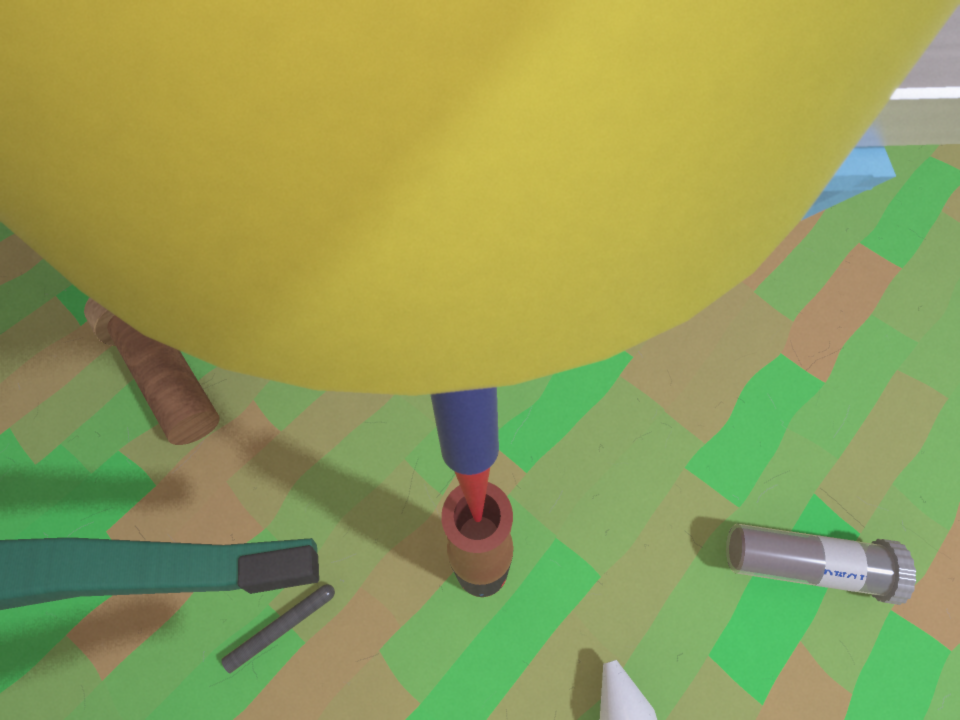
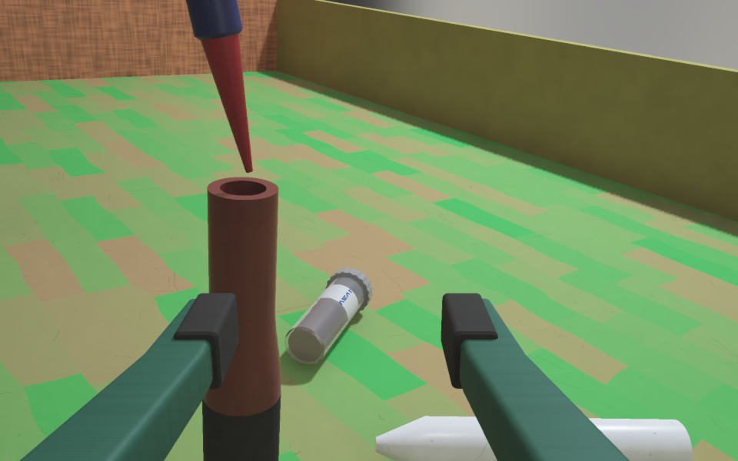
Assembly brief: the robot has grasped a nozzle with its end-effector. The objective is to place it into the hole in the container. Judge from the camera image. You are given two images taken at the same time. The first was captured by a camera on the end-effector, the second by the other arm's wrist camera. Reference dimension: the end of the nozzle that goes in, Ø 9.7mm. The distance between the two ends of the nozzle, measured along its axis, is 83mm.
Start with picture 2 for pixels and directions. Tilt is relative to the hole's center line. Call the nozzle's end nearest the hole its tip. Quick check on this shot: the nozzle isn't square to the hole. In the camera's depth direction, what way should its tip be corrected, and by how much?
Away from the camera, 3°

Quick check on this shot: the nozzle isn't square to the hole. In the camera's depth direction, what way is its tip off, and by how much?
Toward the camera, 3°

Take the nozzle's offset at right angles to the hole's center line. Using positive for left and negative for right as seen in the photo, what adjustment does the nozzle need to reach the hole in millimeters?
+1.6 mm

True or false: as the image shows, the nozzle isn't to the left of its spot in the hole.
True

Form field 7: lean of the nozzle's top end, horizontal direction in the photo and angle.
Left, 12°

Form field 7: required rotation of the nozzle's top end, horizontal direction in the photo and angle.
Right, 12°
